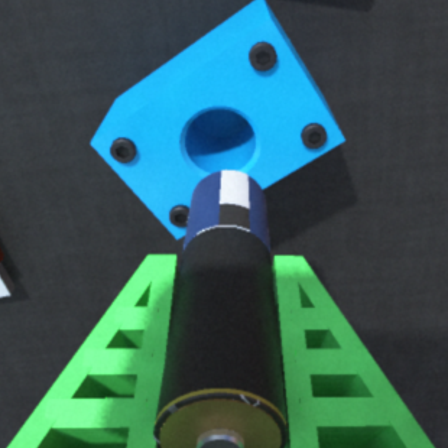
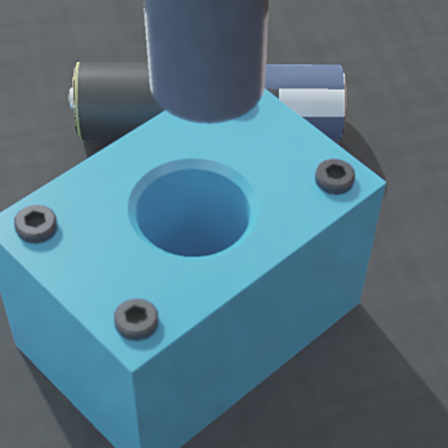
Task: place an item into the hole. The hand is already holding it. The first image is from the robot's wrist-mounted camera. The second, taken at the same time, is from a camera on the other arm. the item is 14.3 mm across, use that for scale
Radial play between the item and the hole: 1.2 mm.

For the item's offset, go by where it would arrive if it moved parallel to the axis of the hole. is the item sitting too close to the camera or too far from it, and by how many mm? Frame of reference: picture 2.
too close to the camera, 0.9 mm

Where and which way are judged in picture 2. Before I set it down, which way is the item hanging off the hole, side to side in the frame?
Right
